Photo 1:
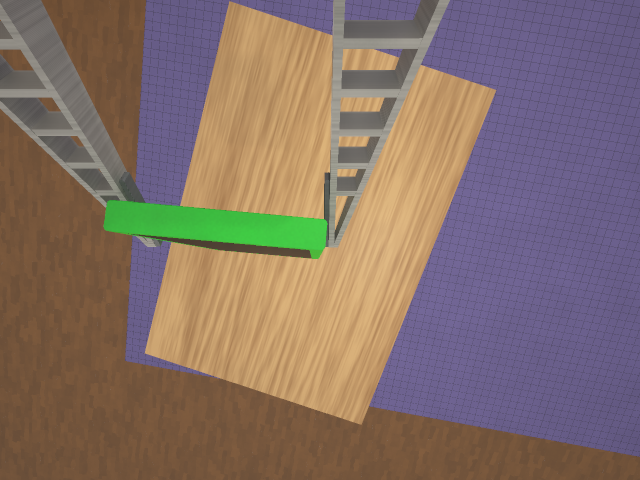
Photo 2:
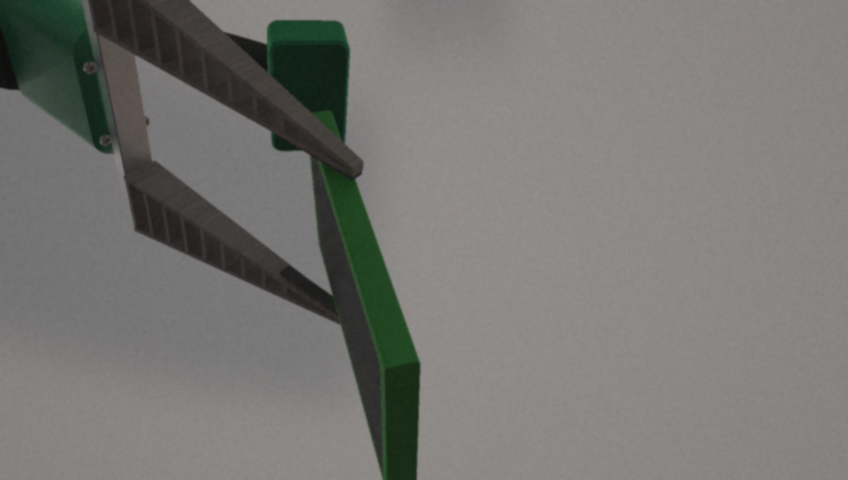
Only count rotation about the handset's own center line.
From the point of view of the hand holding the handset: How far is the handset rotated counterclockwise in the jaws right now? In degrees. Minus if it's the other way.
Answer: -5
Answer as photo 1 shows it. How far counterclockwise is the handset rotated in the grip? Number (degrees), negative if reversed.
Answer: -5
